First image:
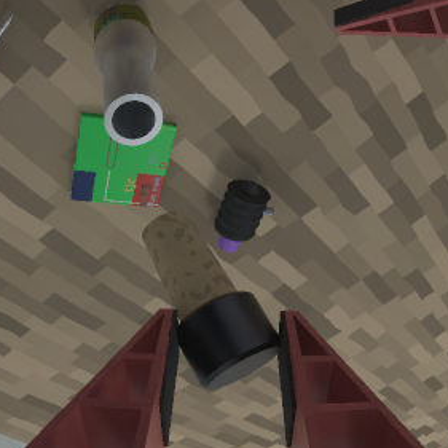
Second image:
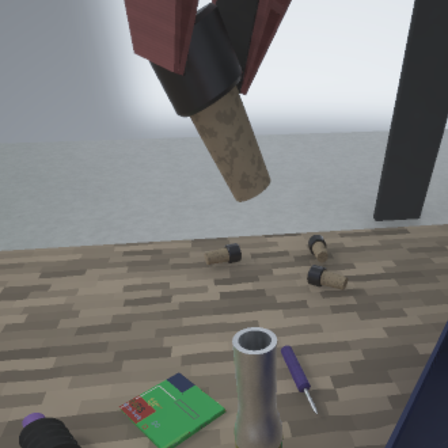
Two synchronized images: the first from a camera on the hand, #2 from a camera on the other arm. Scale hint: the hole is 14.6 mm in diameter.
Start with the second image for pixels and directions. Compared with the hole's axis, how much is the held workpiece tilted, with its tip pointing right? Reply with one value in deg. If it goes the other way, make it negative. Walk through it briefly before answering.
Tip at (252, 189)
30 mm back along its center line: (198, 70)
If it were straight, that would be at (248, 53)
The difference has a component of 50.6 px left
At about 4.06 px/mm, that's 50.6 / 4.06 = 12.5 mm
Its tail end leans asin(12.5 / 30) = 25° that way, so its tip points right
Answer: 25

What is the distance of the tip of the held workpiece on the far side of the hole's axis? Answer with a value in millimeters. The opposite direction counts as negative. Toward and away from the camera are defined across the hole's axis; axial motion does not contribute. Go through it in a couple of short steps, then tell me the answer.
The second image: tip at (252, 189), hole at (254, 340)
The first image: tip at (165, 227), hole at (133, 120)
Let g be the gap along the axis, d the offset away from the second image's camera, and s the offset to the right in the second image
s ≈ 1.3 mm
In the second image it looks 45.5 mm out along the axis: 0.8 g + 0.59 d = 45.5
In the first image it looks 3.8 mm across the axis (right is positive): -0.86 d - 0.51 s = 3.8
Solving: g = 60.7 mm, d = -5.2 mm
Answer: -5.2

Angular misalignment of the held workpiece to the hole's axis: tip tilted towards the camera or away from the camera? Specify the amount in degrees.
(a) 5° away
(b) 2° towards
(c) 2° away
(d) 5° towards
a

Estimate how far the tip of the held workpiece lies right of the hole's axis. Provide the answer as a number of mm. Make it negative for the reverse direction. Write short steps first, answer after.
Tip at (252, 189), hole at (254, 340)
Gap along the axis ≈ 60.4 mm
Pushed straight in, it lands at (258, 347)
Its miss has a component of 3.0 px right
Scale that way ≈ 2.31 px/mm
Offset = 3.0 / 2.31 = 1.3 mm
Answer: 1.3

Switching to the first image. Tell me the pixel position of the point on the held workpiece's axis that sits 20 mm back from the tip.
(203, 297)

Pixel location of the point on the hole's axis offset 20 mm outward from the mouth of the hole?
(138, 152)

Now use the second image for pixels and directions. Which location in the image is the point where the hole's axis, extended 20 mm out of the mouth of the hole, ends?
(253, 299)

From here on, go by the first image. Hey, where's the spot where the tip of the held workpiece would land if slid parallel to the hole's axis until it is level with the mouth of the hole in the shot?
(143, 108)
